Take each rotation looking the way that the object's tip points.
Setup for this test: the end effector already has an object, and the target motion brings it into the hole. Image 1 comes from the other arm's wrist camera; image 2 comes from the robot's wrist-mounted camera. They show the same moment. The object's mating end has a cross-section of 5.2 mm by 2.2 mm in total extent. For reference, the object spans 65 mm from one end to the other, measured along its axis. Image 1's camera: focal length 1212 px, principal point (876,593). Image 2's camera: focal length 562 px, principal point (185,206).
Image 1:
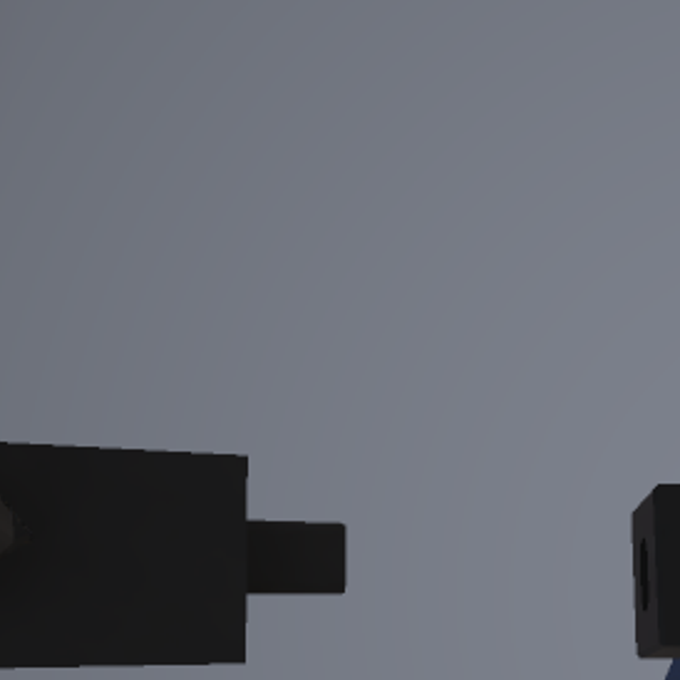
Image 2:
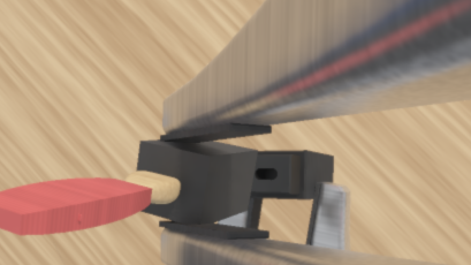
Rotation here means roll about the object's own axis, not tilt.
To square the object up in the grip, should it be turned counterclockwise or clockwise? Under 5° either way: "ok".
counterclockwise
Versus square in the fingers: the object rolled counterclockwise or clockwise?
clockwise
